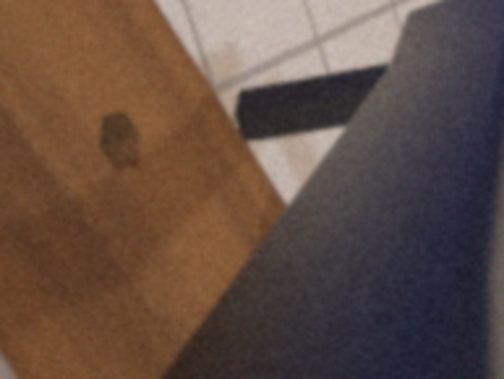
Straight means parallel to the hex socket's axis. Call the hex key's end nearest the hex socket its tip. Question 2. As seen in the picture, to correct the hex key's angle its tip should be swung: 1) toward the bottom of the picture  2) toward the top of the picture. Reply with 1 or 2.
1

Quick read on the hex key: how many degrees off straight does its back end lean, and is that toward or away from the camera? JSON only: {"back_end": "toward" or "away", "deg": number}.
{"back_end": "away", "deg": 3}

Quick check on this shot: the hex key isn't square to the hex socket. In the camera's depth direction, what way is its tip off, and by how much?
Toward the camera, 3°

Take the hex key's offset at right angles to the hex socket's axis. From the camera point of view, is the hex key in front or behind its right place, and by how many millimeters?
Behind, 8 mm

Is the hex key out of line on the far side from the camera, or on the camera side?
On the far side from the camera, 8 mm.

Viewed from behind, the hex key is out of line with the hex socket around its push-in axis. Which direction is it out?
Clockwise

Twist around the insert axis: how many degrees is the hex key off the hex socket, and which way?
8°, clockwise
